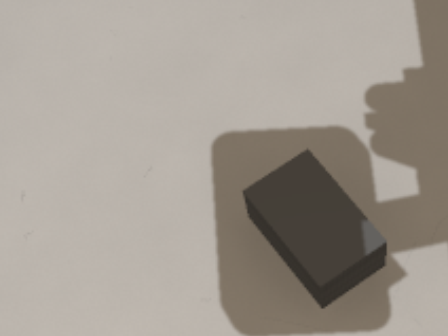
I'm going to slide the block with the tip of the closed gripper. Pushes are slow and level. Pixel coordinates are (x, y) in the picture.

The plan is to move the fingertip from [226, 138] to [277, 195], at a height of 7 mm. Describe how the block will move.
It slides along with almost no turn.
